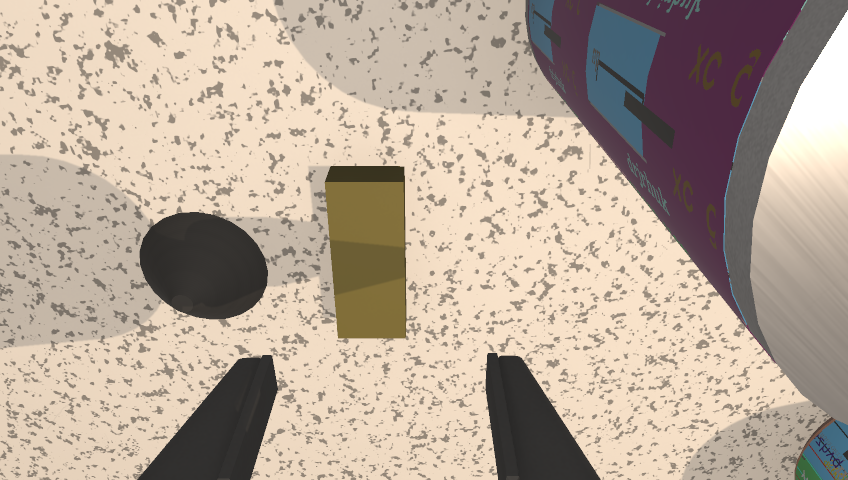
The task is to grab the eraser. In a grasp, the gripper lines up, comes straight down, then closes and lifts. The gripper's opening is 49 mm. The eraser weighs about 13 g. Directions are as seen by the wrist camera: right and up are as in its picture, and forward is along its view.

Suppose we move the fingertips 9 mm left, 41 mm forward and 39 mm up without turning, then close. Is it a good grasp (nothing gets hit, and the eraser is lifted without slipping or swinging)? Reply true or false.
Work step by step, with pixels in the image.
Open fingertips: [280, 212] and [440, 210]
Their height above the table: 8 mm
Way in: clear.
The fingers overlap it by 5 mm from their tips.
Width at the pads: 22 mm
Once gripped, the pads press on it head-on.
Weight: about 13 g
Center of mass: [369, 256], 17 mm horizontally from the middle of where it's gripped
The pads can hold that.
Answer: true

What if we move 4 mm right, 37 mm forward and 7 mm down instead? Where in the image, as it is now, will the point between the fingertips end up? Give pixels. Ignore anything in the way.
[402, 365]

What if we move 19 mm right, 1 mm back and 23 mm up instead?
[461, 271]

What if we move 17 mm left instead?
[307, 370]

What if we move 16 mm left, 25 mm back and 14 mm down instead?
[286, 476]

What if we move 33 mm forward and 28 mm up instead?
[389, 249]

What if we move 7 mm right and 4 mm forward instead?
[413, 366]
